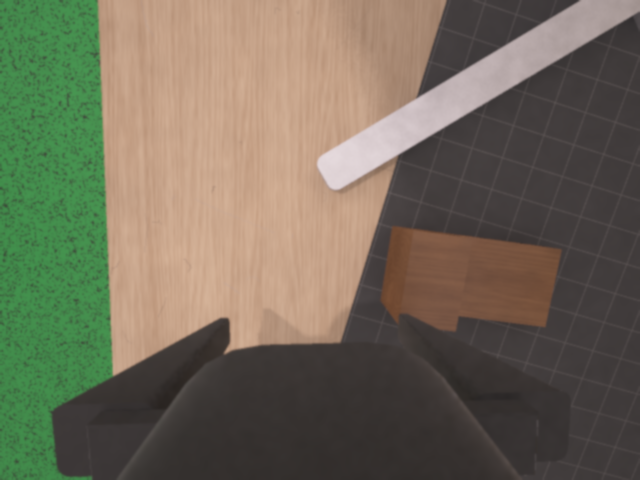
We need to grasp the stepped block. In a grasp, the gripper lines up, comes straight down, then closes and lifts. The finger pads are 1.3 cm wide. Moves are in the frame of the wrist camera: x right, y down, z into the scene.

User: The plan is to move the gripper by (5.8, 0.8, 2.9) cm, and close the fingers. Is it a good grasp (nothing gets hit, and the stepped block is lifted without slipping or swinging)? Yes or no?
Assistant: No

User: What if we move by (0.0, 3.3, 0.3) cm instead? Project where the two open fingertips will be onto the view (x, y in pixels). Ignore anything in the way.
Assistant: (232, 397) and (396, 392)

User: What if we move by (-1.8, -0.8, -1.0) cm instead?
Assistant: (183, 318) and (363, 314)
